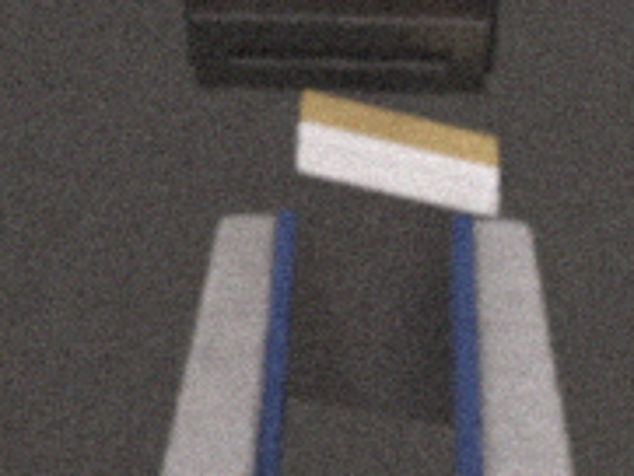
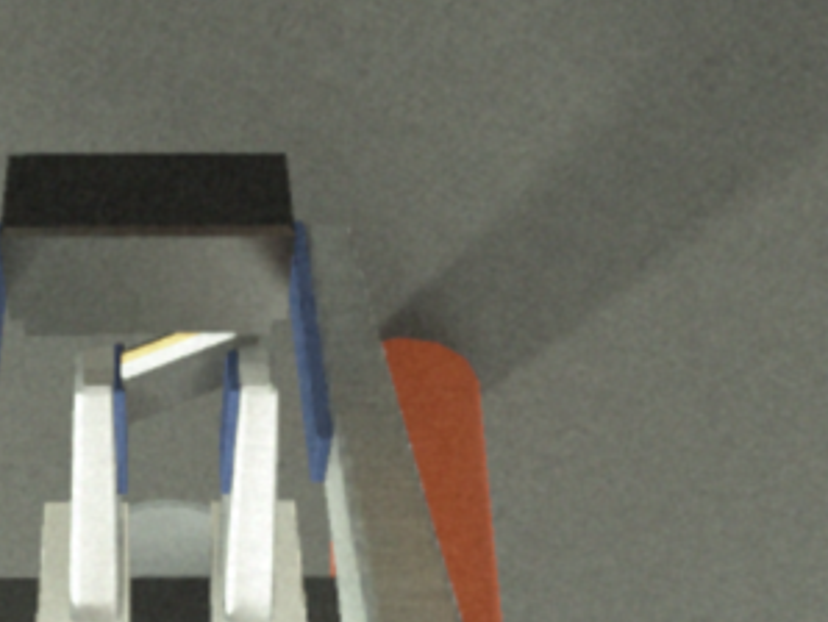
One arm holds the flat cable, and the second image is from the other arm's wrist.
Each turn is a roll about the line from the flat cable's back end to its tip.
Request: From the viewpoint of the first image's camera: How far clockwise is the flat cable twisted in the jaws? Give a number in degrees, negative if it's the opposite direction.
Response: +21.6
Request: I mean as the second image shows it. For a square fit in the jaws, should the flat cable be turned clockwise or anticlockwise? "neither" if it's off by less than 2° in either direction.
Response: Clockwise
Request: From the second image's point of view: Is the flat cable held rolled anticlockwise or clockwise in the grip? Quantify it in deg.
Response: 21.6° anticlockwise
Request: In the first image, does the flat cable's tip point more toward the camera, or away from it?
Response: Away
